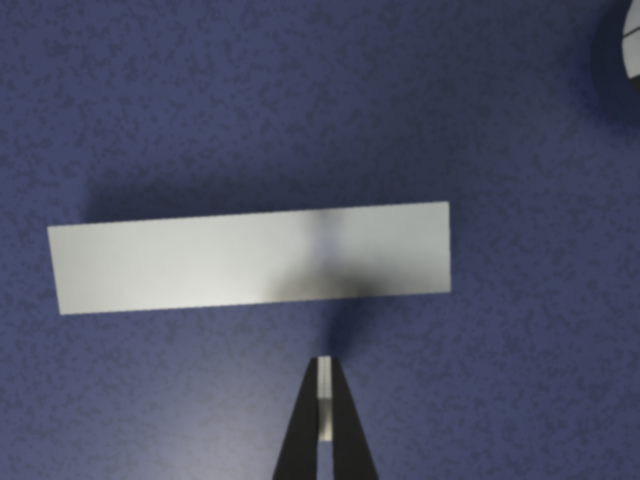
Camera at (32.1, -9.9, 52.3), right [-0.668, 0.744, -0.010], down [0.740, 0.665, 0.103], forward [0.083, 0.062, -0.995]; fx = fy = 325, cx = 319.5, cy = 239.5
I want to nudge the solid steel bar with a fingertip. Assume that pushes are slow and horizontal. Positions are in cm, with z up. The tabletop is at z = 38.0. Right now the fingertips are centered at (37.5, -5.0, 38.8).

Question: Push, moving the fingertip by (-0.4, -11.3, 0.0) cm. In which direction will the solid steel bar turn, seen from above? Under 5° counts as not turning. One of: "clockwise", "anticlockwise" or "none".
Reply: clockwise

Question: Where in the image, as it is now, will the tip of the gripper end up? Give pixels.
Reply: (127, 193)

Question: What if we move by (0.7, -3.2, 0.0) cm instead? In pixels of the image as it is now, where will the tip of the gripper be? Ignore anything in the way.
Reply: (258, 339)

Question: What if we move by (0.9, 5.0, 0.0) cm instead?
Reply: (394, 460)
